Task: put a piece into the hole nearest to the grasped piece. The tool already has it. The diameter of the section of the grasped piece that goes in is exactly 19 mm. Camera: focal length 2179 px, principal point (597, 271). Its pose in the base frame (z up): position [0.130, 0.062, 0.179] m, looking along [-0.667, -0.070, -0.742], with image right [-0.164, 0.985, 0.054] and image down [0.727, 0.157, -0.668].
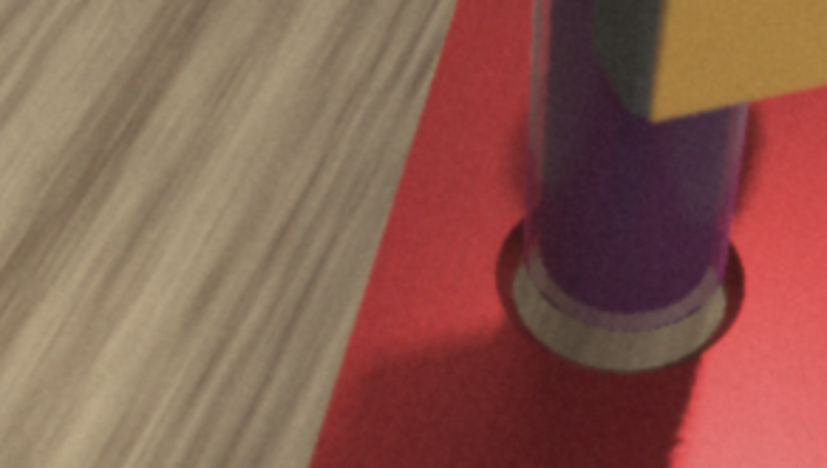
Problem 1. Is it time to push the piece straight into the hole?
Yes. It's lined up and straight, so push it straight in.

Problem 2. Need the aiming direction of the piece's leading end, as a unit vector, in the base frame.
[0.00, 0.00, -1.00]

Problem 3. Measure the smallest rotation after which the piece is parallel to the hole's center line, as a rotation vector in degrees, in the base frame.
[0, 0, 0]

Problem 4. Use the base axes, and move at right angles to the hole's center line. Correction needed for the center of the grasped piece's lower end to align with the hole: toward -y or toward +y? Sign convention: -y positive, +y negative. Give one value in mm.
+0.1

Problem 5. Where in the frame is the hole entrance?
(620, 276)

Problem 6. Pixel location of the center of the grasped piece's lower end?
(623, 261)

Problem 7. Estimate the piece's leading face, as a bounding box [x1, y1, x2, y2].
[533, 196, 714, 330]

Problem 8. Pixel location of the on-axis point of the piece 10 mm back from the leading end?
(630, 187)

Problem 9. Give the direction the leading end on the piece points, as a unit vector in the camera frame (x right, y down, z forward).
[-0.05, 0.67, 0.74]

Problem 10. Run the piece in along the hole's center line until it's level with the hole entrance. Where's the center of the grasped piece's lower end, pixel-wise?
(622, 274)

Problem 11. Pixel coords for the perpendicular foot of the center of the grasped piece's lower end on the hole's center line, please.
(622, 263)

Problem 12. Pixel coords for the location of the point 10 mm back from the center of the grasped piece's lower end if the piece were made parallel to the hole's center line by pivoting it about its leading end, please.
(630, 187)

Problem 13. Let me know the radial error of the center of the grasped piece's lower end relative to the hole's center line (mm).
0.3
